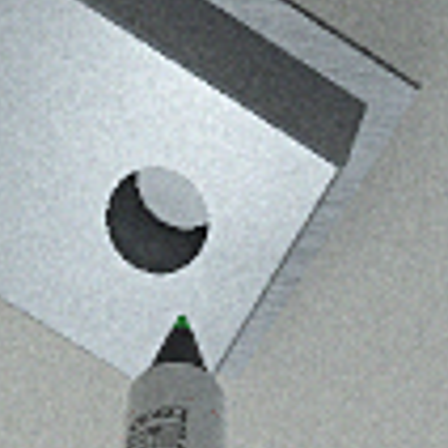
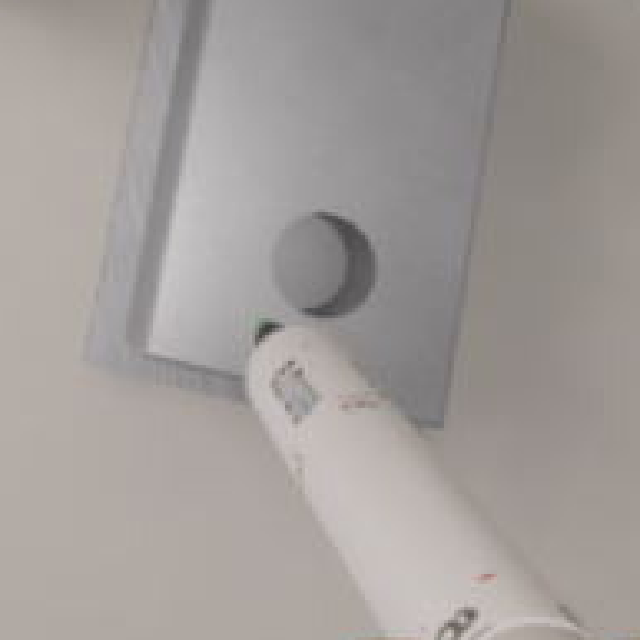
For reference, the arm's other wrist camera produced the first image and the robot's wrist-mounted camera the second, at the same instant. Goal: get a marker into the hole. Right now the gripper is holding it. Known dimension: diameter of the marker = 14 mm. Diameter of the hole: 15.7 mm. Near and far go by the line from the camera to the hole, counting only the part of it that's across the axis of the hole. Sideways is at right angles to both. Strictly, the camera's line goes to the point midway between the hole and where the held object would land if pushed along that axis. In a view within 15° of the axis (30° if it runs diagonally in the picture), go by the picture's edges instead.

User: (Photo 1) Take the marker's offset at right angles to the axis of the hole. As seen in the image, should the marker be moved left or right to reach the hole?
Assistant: Left
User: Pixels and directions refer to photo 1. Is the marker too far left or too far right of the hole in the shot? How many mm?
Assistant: Right, 10 mm
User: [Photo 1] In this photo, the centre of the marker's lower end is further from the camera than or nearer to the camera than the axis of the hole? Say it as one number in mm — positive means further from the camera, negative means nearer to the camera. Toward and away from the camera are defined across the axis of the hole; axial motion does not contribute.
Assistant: 8
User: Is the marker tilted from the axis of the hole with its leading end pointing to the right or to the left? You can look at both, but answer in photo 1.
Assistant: left
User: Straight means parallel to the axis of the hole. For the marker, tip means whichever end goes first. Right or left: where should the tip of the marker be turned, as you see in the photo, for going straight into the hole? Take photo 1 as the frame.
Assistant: right
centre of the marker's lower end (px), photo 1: x=182, y=319
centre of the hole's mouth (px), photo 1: x=157, y=221
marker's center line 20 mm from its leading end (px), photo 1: x=177, y=378
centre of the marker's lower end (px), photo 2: x=261, y=323
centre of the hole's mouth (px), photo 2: x=323, y=265
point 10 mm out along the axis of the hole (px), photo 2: x=337, y=268
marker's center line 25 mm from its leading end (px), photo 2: x=294, y=369
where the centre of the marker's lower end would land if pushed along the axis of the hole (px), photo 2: x=256, y=320
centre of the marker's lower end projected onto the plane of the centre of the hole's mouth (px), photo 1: x=189, y=306
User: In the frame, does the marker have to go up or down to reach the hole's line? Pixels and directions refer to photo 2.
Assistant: It has to go up in the frame.
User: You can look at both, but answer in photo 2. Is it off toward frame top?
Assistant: No
